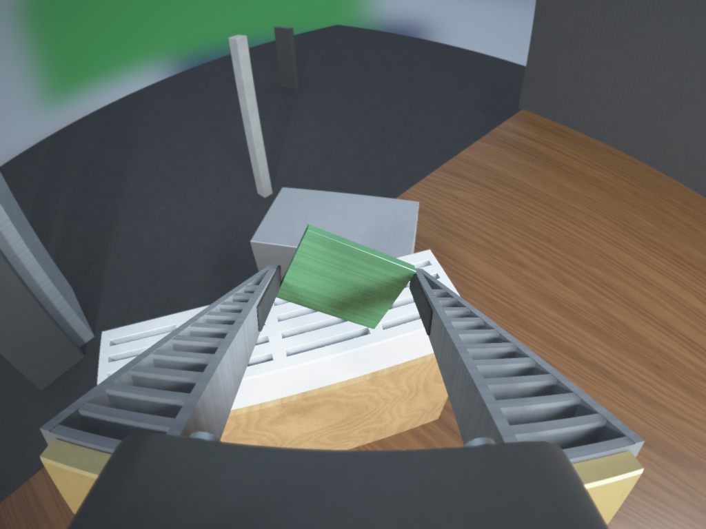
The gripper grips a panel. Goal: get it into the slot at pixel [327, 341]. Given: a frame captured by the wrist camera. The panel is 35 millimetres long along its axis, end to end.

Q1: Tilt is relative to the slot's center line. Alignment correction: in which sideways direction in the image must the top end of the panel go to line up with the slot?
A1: Left
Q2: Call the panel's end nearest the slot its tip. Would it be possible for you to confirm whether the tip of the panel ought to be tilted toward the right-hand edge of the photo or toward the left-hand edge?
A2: It ought to be tilted toward the right-hand edge.
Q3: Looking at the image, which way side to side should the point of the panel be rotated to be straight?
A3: Right
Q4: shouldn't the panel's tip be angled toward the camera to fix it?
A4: no
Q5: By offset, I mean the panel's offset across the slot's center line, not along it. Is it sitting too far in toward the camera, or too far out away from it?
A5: Too far in toward the camera
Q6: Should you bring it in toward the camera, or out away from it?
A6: Out away from it
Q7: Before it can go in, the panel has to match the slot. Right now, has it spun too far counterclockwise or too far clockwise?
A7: clockwise
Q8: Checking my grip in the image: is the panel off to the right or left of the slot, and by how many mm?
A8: Right, 1.4 mm
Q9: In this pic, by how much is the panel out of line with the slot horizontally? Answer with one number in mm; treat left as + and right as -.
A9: -1.4 mm
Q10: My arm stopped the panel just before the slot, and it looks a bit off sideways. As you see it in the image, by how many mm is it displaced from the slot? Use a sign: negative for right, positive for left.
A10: -1.4 mm
